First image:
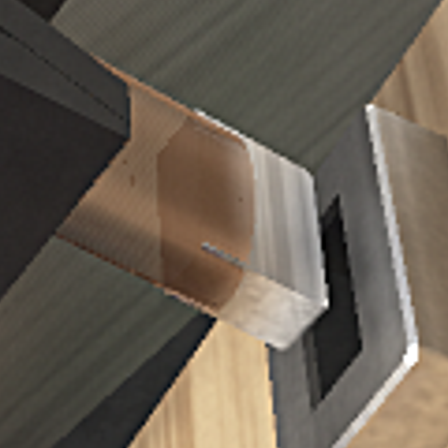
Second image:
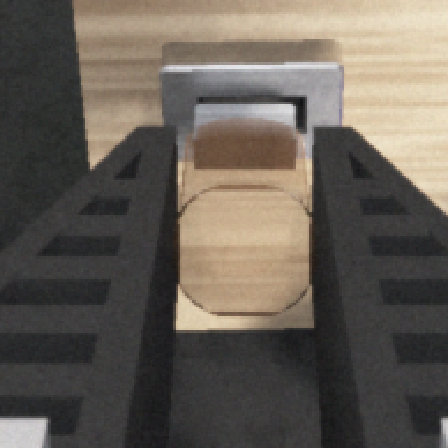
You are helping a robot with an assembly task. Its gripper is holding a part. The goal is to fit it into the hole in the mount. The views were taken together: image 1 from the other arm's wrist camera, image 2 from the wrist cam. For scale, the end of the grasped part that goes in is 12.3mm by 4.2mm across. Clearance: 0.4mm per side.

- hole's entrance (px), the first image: (325,301)
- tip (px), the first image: (301,261)
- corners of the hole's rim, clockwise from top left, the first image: (335,203), (357,348), (315,402), (296,258)
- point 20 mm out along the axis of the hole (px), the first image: (25,189)
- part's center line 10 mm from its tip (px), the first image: (164,190)
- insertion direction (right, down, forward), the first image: [0.85, 0.24, 0.48]
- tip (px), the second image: (244,118)
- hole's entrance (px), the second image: (252,115)
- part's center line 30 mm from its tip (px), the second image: (244,262)
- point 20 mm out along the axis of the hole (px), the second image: (255,219)
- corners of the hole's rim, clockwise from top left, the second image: (201,100), (303,98), (302,130), (202,131)
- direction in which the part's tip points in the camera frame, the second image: [0.00, -0.42, 0.91]
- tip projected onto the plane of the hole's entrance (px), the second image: (244,106)
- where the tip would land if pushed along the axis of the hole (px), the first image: (335,274)
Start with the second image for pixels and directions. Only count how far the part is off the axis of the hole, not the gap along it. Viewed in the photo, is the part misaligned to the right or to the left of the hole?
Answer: Left
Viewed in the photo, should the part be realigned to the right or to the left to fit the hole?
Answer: Right
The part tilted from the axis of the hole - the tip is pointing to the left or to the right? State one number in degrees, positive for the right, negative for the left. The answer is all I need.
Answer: 0
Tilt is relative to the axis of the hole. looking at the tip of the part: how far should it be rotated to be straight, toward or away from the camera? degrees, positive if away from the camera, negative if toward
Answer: -7°
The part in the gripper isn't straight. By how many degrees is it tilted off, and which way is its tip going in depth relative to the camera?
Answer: 7°, tip away from the camera
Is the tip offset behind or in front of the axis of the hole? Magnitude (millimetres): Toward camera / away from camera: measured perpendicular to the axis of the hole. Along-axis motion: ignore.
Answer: in front, 1.4 mm
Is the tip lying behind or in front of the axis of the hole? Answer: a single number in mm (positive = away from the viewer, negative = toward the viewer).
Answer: -1.4
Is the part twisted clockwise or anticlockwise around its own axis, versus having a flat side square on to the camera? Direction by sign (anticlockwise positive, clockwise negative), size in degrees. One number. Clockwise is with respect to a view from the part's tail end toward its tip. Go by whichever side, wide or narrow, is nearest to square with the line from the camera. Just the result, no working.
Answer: 0
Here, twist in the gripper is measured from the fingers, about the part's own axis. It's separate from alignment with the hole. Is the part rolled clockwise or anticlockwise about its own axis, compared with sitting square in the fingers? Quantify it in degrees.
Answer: 0°
